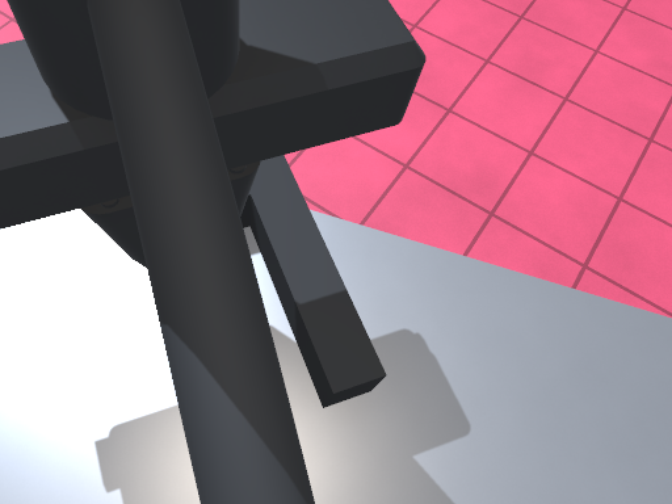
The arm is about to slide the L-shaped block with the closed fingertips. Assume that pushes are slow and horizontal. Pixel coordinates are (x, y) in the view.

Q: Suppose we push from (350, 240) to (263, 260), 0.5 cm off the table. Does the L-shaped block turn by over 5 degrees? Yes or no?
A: No

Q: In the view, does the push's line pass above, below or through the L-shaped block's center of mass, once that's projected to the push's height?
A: Through it

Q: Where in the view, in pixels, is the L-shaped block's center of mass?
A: (268, 250)

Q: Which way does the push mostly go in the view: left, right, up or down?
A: left
